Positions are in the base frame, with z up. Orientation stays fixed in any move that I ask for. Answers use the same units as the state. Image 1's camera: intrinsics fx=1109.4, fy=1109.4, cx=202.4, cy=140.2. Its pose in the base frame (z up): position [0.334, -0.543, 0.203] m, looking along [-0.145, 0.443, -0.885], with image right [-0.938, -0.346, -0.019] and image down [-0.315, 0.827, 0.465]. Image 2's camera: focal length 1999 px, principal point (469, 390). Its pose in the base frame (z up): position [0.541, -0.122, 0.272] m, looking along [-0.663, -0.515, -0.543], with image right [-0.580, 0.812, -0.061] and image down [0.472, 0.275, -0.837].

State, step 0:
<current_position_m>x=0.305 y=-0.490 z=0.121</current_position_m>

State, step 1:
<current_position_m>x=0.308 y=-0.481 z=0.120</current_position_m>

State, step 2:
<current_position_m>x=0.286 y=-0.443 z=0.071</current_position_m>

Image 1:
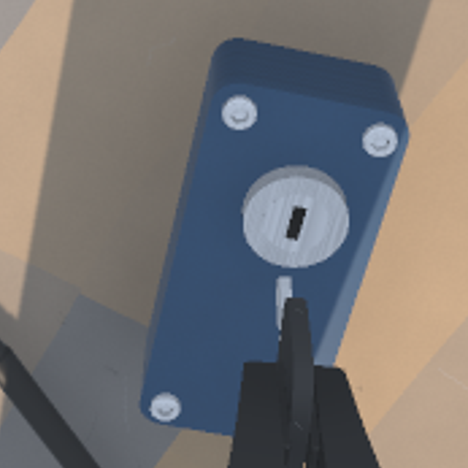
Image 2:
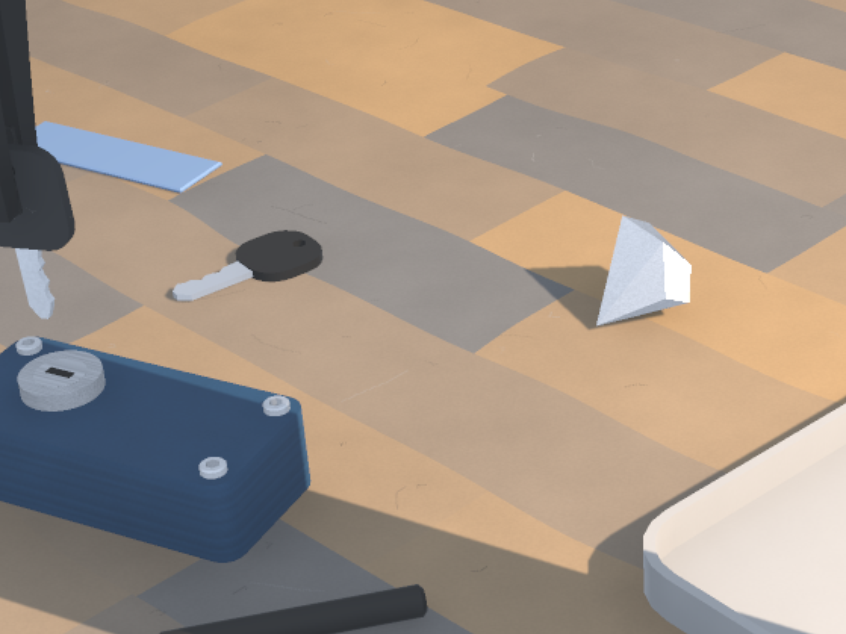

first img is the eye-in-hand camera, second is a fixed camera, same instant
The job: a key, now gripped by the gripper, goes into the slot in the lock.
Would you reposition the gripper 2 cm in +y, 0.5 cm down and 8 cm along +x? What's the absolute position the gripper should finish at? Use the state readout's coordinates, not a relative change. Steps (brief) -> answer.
Now at x=0.286 y=-0.443 z=0.071
Move by x=0.080 y=0.020 z=-0.005
x: 0.286 + 0.080 = 0.366
y: -0.443 + 0.020 = -0.423
z: 0.071 - 0.005 = 0.066
Final answer: x=0.366 y=-0.423 z=0.066

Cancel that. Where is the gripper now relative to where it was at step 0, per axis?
x=-0.019 y=0.047 z=-0.050
